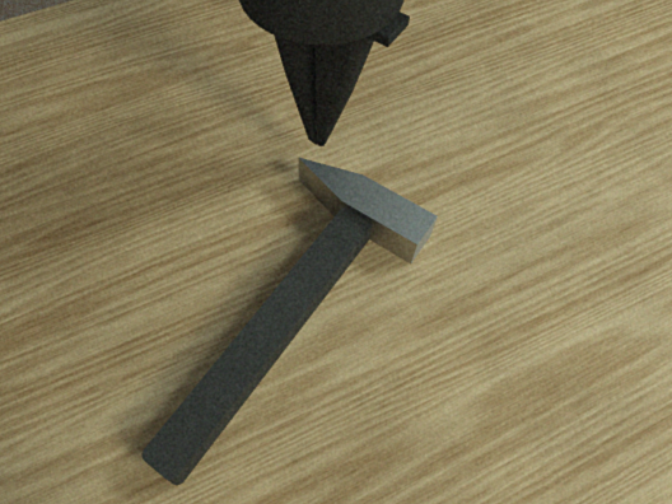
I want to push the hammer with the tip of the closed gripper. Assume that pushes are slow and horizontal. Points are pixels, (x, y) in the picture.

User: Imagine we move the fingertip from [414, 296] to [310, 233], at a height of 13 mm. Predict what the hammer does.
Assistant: It slides, and turns clockwise by about 40° (seen from above).

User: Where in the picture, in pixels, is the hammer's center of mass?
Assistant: [360, 222]

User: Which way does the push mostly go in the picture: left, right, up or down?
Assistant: left
